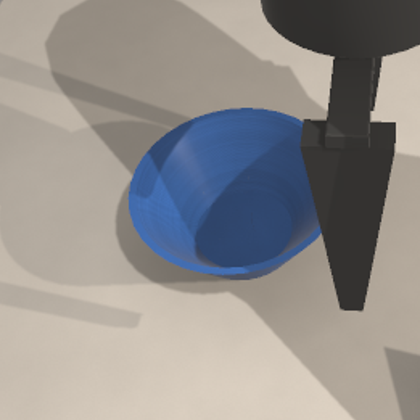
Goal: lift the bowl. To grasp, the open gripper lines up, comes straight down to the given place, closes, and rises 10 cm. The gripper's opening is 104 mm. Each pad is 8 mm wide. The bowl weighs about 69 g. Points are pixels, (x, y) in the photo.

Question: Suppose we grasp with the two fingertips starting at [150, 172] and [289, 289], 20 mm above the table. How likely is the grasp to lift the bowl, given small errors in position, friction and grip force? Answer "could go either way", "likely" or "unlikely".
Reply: likely
